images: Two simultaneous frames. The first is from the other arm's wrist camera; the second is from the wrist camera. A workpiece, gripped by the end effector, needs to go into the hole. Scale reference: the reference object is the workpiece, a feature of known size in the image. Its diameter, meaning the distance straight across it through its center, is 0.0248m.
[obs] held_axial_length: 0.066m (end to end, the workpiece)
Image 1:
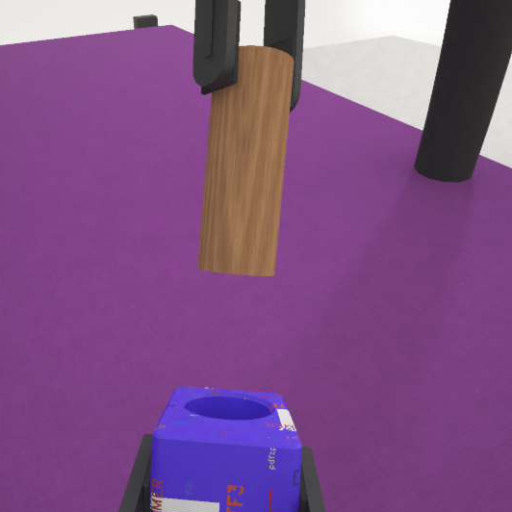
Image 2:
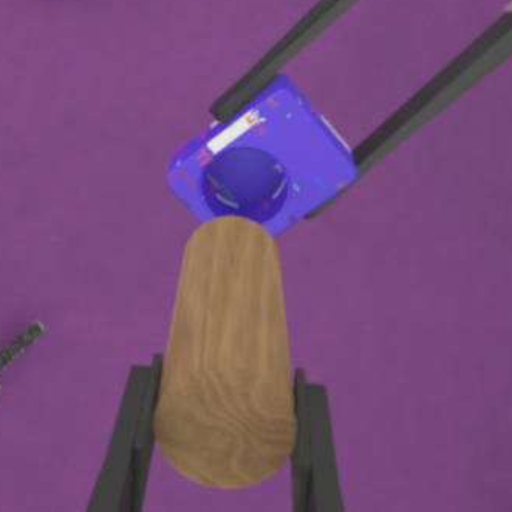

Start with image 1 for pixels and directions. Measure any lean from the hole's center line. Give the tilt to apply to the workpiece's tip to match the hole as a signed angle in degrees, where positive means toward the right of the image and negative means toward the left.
+2.3°
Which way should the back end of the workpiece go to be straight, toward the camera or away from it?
Away from the camera, by 3.7°.
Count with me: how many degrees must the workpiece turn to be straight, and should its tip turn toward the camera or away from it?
3.7 degrees, toward the camera.
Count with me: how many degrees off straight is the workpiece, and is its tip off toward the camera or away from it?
3.7 degrees, away from the camera.
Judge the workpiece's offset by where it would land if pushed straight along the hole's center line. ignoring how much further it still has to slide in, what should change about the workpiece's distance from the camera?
make it closer
